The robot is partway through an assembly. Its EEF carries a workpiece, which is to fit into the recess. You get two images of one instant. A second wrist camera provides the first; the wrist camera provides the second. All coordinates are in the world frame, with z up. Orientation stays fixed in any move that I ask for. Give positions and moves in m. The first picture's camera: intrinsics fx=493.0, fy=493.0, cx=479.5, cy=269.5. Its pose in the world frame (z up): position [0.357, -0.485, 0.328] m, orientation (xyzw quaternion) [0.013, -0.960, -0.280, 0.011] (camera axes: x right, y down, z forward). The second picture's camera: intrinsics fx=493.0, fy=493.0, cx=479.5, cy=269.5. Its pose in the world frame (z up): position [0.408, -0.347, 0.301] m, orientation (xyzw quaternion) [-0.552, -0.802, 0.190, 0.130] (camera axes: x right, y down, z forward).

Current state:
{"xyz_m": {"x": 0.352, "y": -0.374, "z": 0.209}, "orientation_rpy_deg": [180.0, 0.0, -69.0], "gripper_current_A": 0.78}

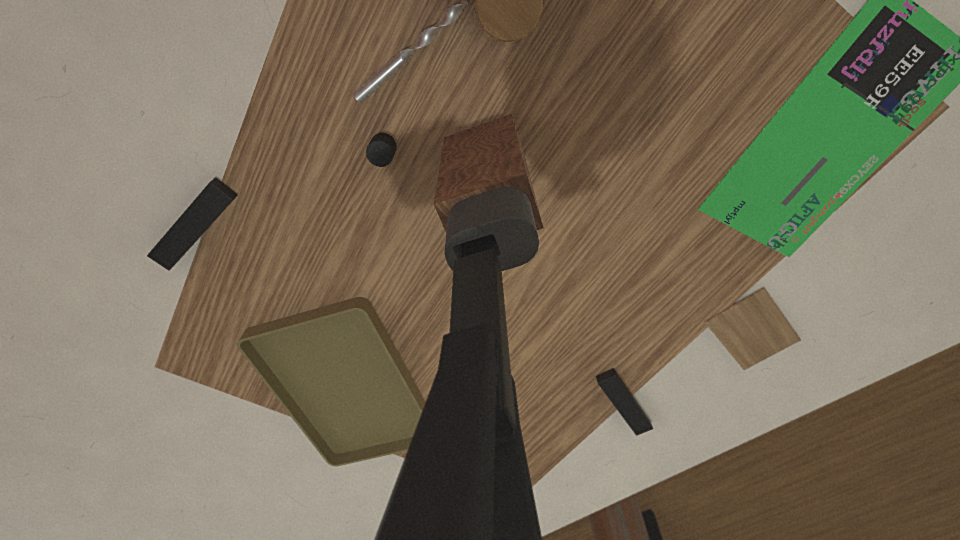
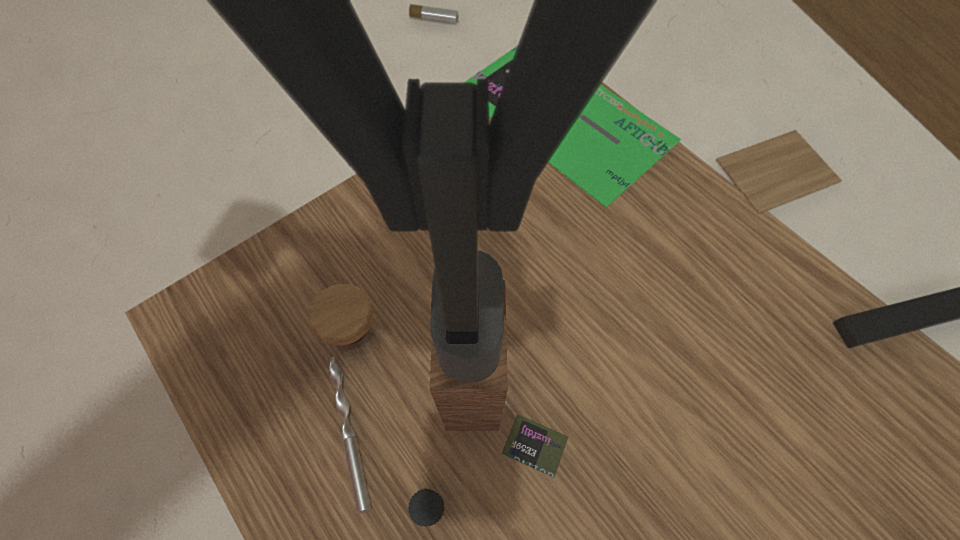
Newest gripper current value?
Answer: 0.78 A
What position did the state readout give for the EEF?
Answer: {"x": 0.352, "y": -0.374, "z": 0.209}
